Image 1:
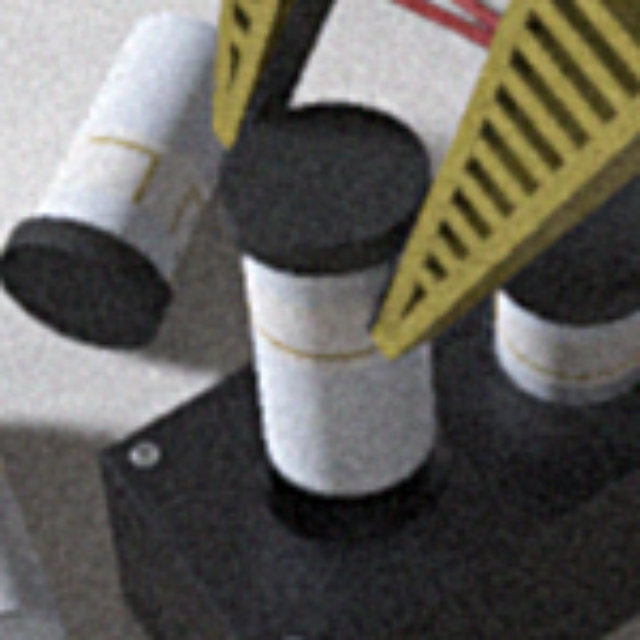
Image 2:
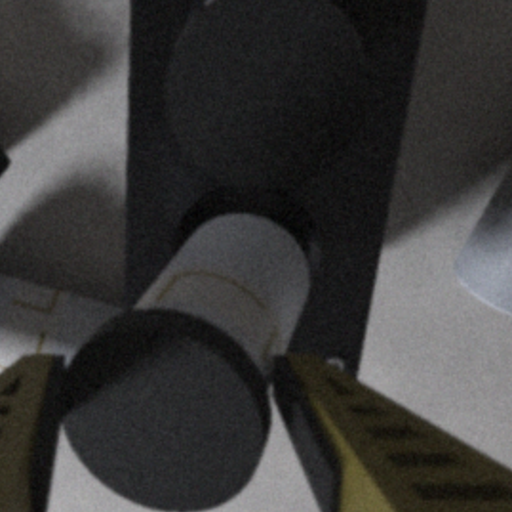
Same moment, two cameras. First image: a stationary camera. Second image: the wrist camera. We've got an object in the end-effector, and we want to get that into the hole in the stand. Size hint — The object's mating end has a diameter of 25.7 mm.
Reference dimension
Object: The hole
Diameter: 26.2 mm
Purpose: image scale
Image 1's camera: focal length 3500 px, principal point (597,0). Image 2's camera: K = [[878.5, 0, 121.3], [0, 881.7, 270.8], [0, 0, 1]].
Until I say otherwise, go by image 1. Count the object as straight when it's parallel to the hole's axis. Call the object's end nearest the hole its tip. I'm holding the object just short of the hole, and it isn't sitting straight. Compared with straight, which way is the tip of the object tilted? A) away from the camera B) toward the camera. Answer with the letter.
B
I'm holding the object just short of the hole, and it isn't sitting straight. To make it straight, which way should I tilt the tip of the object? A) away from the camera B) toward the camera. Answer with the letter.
A
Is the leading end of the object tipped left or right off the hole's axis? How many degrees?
right, 2 deg
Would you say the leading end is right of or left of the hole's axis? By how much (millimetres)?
left, 0.1 mm
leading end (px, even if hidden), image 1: (351,435)
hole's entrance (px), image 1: (353,464)
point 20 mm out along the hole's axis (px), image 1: (350,398)
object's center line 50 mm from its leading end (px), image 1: (326,198)
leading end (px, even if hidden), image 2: (244,273)
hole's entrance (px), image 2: (245,251)
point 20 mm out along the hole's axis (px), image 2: (242,301)
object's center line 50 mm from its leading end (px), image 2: (167,404)
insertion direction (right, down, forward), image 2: [0.15, -0.49, 0.86]
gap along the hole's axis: 9.2 mm
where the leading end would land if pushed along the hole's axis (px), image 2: (246,251)
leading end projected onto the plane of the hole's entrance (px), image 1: (353,465)
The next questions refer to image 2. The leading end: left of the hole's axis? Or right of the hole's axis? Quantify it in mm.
right, 0.1 mm
